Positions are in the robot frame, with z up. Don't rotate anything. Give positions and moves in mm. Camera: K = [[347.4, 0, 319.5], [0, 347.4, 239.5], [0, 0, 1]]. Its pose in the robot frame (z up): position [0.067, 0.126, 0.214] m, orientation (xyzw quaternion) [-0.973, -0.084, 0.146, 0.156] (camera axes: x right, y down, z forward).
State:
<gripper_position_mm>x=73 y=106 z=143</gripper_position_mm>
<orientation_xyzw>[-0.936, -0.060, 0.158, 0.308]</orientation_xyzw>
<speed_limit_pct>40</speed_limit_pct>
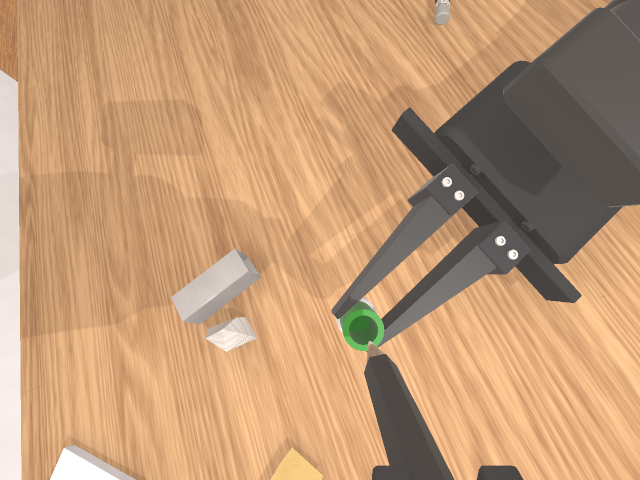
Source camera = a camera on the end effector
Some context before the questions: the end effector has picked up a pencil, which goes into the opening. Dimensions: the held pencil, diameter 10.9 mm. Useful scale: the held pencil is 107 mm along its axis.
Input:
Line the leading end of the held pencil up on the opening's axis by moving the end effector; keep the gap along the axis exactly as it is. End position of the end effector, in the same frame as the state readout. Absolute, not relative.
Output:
x=71 y=109 z=144
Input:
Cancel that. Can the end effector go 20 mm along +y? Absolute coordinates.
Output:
x=73 y=126 z=143
